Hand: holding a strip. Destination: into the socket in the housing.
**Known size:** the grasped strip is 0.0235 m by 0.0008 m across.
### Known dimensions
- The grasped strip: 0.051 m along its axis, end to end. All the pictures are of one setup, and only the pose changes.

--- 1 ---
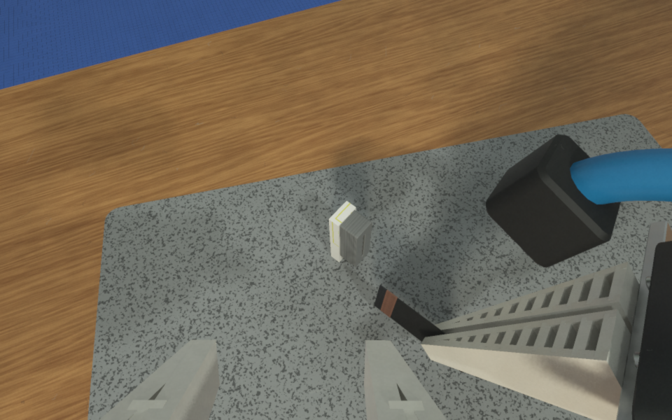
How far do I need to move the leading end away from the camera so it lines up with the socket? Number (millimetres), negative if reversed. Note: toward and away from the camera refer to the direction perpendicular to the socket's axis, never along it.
+4.8
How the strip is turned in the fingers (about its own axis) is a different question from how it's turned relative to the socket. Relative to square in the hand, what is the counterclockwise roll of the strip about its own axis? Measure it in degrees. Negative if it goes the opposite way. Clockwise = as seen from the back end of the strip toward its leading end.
+12
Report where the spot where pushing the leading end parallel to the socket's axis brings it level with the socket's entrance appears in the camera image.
[343, 269]
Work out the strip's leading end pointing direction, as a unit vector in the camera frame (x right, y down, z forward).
[-0.77, -0.54, 0.35]

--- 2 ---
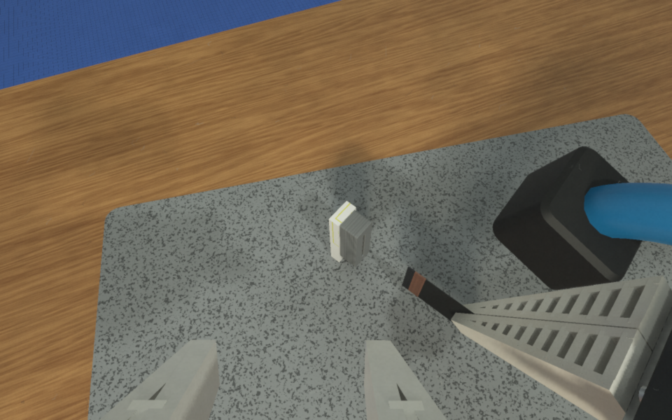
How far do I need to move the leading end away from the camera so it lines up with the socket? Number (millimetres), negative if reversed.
0.0
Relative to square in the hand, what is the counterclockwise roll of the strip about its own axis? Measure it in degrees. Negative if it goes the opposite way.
0
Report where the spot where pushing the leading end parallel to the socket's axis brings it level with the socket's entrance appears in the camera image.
[363, 245]
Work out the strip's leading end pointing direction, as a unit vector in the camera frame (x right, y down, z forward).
[-0.77, -0.54, 0.34]
